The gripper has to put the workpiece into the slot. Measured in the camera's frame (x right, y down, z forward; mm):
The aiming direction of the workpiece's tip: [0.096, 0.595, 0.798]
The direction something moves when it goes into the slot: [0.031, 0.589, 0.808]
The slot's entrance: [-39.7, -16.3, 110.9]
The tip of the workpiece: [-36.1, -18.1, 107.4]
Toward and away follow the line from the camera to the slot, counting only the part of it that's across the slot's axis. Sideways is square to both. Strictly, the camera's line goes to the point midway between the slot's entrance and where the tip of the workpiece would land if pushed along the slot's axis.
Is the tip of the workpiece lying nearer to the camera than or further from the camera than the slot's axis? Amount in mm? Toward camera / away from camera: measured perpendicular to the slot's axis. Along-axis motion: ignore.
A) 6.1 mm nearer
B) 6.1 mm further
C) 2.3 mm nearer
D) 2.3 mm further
C
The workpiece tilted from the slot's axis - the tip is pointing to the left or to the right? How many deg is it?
3° right
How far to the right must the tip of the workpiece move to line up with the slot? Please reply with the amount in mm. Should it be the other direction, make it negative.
-3.0
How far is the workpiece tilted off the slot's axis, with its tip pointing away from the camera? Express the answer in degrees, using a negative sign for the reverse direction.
-2
